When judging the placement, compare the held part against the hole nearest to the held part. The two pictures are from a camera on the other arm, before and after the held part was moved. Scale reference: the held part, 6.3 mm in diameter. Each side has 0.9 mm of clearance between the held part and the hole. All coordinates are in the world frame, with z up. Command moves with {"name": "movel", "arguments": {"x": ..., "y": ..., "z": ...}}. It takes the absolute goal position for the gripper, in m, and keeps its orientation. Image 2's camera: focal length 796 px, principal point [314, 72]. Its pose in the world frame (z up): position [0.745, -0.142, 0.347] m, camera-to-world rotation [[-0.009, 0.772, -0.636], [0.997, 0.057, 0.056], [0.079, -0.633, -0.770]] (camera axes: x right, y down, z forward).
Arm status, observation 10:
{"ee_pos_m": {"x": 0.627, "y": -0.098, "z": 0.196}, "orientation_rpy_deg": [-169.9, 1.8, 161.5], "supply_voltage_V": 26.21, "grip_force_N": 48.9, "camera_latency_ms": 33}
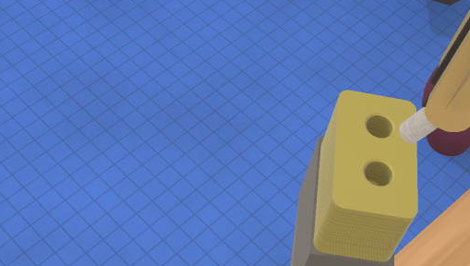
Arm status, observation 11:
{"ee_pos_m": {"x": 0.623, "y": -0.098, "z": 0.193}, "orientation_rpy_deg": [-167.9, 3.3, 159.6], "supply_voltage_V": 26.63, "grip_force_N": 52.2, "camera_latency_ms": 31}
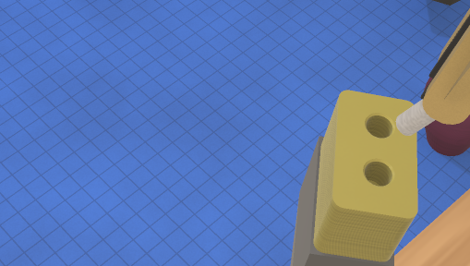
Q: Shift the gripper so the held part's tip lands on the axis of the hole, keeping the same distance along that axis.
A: {"name": "movel", "arguments": {"x": 0.626, "y": -0.100, "z": 0.193}}

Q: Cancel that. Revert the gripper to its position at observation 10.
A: {"name": "movel", "arguments": {"x": 0.627, "y": -0.098, "z": 0.196}}
